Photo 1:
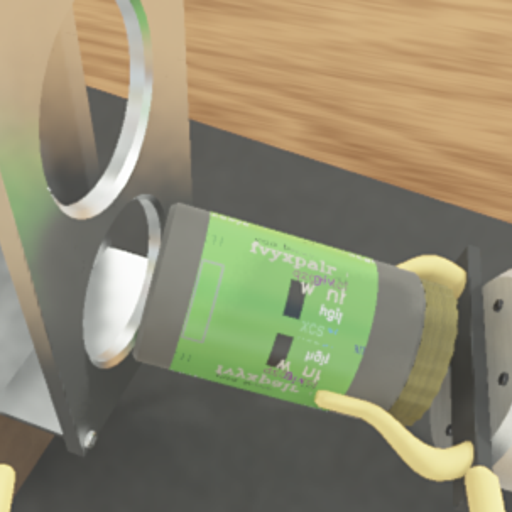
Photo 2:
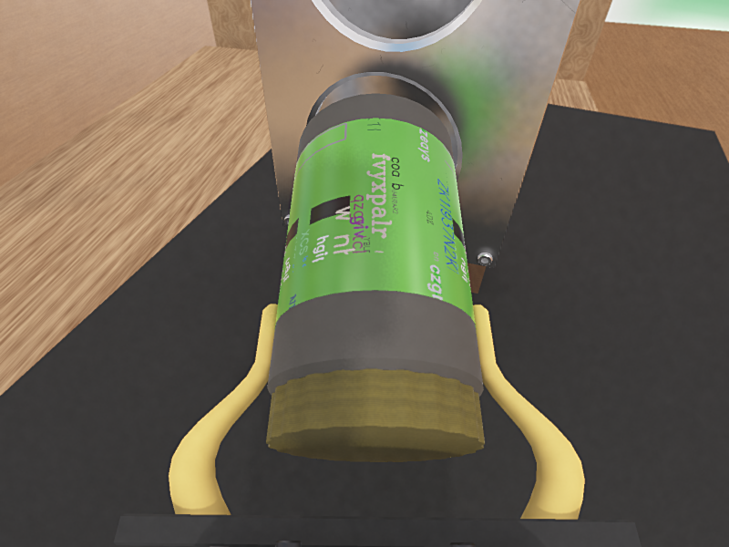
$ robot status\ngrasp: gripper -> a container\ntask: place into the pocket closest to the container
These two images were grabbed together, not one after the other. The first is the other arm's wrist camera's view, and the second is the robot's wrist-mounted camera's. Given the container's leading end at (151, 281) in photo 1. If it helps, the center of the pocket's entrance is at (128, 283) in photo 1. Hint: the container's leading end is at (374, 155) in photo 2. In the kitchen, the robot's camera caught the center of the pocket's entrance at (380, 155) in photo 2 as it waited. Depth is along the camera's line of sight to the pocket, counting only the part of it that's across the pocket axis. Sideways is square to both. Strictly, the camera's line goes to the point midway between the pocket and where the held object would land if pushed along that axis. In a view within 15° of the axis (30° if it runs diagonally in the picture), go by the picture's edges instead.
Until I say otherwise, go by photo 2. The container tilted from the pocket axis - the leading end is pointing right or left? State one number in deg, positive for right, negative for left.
-19
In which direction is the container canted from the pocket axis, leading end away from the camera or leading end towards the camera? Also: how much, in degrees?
Towards, 8 degrees
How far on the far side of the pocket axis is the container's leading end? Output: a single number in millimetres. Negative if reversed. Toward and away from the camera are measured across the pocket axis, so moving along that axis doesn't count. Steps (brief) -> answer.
Photo 2: leading end at (374, 155), pocket at (380, 155)
Photo 1: leading end at (151, 281), pocket at (128, 283)
Let g be the gap along the axis, d the offset away from photo 2's camera, and s the offset to the right in photo 2
s ≈ -2.0 mm
In photo 2 it looks 1.1 mm out along the axis: 0.53 g + 0.85 d + 0.01 s = 1.1
In photo 1 it looks 7.5 mm out along the axis: 0.92 g + 0.19 d + 0.34 s = 7.5
Solving: g = 9.9 mm, d = -4.9 mm
Answer: -4.9
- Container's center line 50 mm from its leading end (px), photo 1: (282, 317)
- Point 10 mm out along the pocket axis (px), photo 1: (152, 291)
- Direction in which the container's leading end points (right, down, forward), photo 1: [-0.96, -0.25, -0.13]
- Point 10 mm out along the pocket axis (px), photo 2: (374, 167)
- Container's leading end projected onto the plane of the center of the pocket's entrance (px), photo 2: (381, 143)
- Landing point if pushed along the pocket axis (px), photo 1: (127, 273)
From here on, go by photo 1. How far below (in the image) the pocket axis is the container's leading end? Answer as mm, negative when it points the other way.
-3.3
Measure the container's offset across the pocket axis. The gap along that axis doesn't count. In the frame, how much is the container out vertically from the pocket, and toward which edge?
3.3 mm, toward the top edge
